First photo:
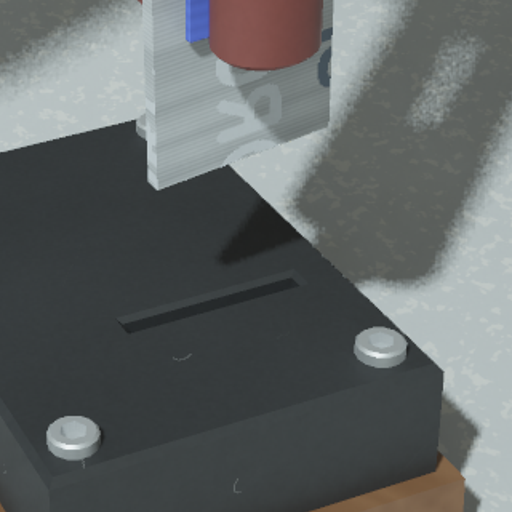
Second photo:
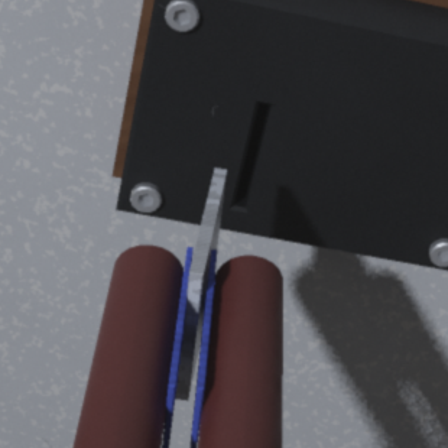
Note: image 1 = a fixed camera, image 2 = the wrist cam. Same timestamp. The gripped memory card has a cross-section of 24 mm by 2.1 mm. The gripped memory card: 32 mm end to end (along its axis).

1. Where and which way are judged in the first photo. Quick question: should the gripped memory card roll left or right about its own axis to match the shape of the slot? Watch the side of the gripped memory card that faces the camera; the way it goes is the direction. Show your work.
Across its leading end, its midline runs from [152, 187] to [323, 123]
Matched to the slot, that would run from [148, 182] to [328, 128]
So it's rolled about 5° right
Final answer: left
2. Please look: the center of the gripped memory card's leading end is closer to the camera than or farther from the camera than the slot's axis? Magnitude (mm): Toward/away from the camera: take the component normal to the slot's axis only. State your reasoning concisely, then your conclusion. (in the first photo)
The first photo: leading end at [239, 155], slot at [212, 300]
The second photo: leading end at [213, 227], slot at [252, 158]
Let g be the gap along the axis, d the offset away from the first photo's camera, and s the offset to the right in the first photo
s ≈ 3.1 mm
In the first photo it looks 17.3 mm out along the axis: 0.82 g + 0.57 d = 17.3
In the second photo it looks -6.0 mm across the axis (right is positive): 0.8 d - 0.6 s = -6.0
Solving: g = 24.7 mm, d = -5.2 mm
Final answer: closer, 5.2 mm
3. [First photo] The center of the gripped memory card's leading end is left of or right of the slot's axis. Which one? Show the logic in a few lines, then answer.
Leading end at [239, 155], slot at [212, 300]
Gap along the axis ≈ 24.7 mm
Pushed straight in, it lands at [237, 324]
Its miss has a component of 24.9 px right
Scale that way ≈ 7.96 px/mm
Offset = 24.9 / 7.96 = 3.1 mm
Final answer: right
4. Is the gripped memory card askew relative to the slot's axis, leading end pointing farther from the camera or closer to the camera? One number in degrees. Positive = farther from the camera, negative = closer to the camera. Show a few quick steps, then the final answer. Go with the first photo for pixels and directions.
If it were straight, the gripped memory card would be seen about 60° from end-on
It's seen about 55° from end-on
Its back end leans 60 - 55 = 5° closer to the camera, so its leading end points farther from the camera
Final answer: 5
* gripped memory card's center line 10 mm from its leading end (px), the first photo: [240, 84]
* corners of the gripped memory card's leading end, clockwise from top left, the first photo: [148, 182], [318, 119], [328, 127], [157, 191]
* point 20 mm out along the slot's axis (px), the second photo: [248, 216]
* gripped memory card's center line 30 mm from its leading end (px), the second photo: [190, 331]
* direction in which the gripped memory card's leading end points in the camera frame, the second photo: [0.02, -0.45, 0.89]
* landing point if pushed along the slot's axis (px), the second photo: [221, 154]
